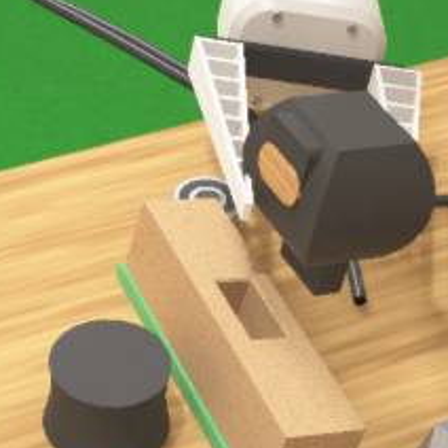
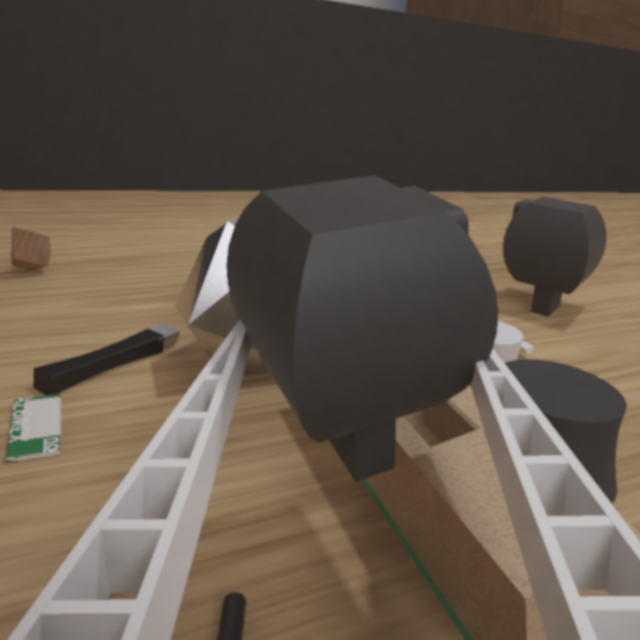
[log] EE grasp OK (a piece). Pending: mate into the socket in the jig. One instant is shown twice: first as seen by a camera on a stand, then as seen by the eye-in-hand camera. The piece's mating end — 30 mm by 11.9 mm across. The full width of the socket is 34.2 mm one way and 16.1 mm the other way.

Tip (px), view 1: (309, 273)
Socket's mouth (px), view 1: (251, 307)
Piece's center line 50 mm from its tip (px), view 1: (338, 169)
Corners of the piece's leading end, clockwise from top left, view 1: (280, 254), (304, 251), (338, 293), (314, 296)
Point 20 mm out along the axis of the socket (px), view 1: (266, 268)
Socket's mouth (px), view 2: (425, 406)
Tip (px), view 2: (351, 442)
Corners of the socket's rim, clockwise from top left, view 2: (379, 388), (420, 375), (476, 427), (430, 444)
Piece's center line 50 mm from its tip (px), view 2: (349, 282)
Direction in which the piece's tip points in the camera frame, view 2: [0.01, 0.96, 0.26]
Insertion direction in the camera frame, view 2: [0.09, 0.97, 0.23]
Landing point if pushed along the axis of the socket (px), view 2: (353, 459)
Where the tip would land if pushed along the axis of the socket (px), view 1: (304, 284)

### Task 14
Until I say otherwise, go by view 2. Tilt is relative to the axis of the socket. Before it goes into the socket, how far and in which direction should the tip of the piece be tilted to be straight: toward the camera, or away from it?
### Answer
2° toward the camera

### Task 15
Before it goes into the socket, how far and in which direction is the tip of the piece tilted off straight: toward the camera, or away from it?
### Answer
2° away from the camera

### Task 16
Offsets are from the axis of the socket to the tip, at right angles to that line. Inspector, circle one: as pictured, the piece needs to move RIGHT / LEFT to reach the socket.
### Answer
Right

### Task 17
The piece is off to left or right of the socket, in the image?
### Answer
Left

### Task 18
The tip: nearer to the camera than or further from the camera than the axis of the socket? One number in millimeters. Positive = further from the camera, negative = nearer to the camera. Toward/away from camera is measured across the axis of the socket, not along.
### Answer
-23.0

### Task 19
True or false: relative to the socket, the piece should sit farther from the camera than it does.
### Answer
True

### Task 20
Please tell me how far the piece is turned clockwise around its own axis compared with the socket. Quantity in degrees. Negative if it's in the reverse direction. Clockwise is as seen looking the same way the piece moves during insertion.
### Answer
-2

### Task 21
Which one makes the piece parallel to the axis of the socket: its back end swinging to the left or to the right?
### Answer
Left

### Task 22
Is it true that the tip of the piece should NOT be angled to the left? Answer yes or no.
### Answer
yes

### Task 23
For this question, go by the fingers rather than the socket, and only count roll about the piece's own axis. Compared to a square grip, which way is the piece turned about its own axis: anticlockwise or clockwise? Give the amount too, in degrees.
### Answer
Anticlockwise, 25°

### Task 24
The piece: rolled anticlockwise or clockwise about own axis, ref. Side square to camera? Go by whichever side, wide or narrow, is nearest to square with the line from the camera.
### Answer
Anticlockwise

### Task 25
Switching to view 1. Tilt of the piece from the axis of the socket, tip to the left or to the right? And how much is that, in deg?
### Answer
Right, 5°
